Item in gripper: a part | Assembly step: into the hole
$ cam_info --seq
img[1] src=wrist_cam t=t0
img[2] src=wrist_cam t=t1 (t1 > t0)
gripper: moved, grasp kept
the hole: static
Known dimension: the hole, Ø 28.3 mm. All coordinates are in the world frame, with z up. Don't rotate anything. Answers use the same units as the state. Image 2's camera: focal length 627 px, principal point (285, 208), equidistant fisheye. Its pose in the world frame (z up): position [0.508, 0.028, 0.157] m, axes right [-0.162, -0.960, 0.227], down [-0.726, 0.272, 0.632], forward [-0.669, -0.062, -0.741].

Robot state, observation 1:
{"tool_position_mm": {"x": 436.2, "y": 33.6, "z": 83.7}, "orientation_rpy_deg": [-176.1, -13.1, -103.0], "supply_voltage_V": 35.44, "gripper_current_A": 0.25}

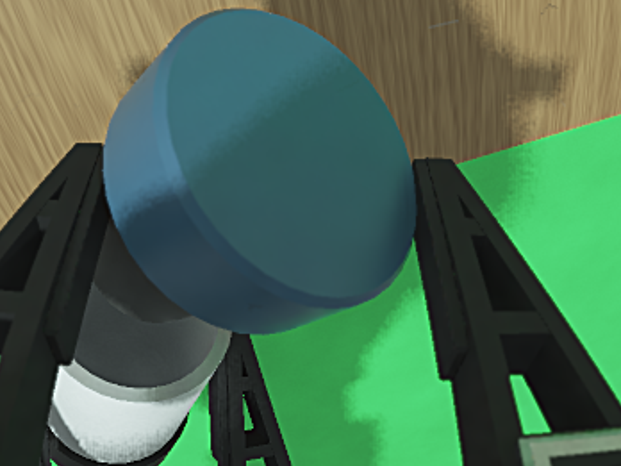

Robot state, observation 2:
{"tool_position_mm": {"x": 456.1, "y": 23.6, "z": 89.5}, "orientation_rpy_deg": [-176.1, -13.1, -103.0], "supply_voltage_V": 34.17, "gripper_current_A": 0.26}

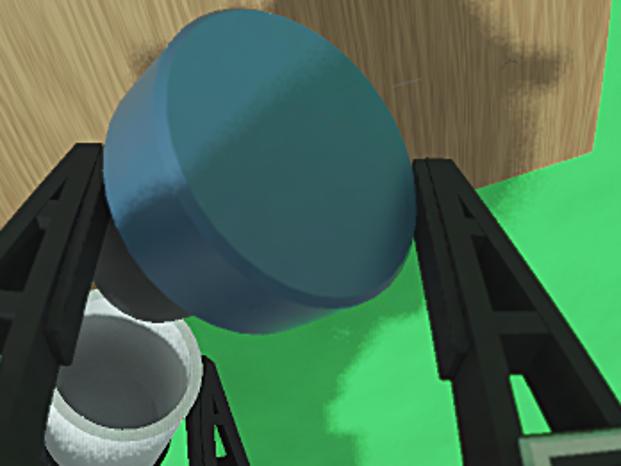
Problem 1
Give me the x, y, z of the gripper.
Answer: {"x": 456.1, "y": 23.6, "z": 89.5}
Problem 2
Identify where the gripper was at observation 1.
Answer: {"x": 436.2, "y": 33.6, "z": 83.7}
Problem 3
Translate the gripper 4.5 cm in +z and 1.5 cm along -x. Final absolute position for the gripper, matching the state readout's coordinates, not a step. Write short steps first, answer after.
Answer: Now at {"x": 456.1, "y": 23.6, "z": 89.5}
Move by {"x": -15.0, "y": 0.0, "z": 45.0}
x: 456.1 - 15.0 = 441.1
y: 23.6 + 0.0 = 23.6
z: 89.5 + 45.0 = 134.5
Answer: {"x": 441.1, "y": 23.6, "z": 134.5}
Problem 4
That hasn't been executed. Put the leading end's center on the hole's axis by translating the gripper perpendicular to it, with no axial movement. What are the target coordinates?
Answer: {"x": 455.2, "y": 26.0, "z": 96.7}
